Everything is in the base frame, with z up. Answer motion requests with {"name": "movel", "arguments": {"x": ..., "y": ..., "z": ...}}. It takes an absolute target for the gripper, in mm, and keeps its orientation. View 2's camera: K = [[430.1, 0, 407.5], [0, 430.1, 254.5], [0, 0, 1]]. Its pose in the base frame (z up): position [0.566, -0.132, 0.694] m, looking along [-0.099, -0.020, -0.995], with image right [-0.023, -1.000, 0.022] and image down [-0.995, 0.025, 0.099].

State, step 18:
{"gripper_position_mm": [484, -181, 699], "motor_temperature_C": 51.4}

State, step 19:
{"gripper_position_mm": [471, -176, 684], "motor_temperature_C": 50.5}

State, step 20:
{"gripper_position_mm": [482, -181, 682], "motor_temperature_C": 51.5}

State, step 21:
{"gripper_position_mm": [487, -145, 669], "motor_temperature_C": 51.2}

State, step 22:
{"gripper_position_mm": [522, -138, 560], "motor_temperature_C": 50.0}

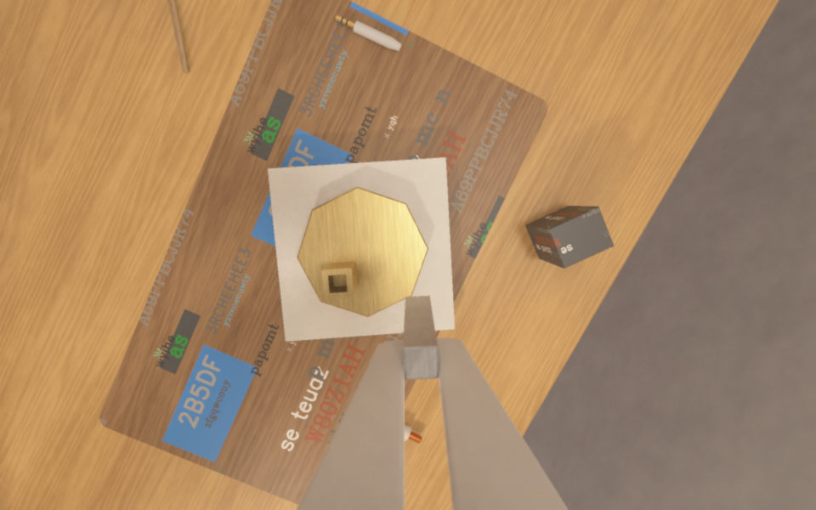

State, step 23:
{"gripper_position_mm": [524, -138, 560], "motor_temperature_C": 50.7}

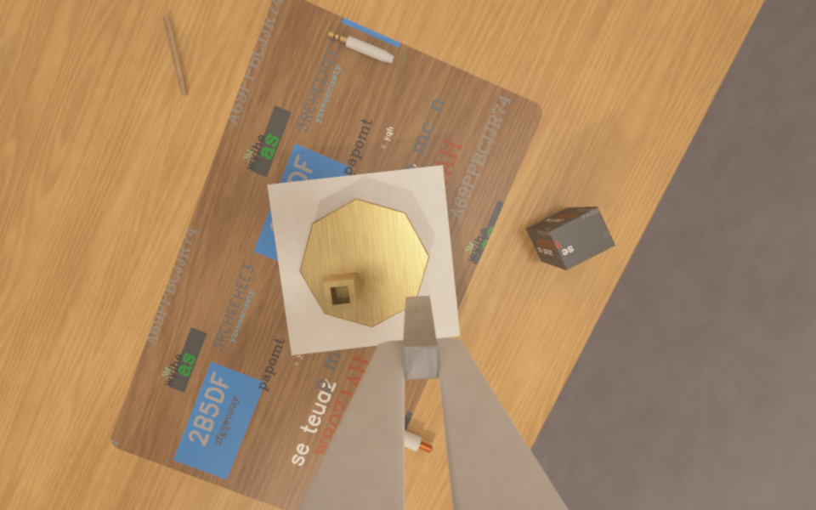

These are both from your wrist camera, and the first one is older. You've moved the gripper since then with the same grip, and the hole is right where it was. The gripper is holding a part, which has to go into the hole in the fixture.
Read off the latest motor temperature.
50.7 C
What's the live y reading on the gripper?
-138 mm
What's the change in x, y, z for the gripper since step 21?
[37, 7, -109]
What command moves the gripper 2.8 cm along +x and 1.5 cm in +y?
{"name": "movel", "arguments": {"x": 552, "y": -123, "z": 560}}
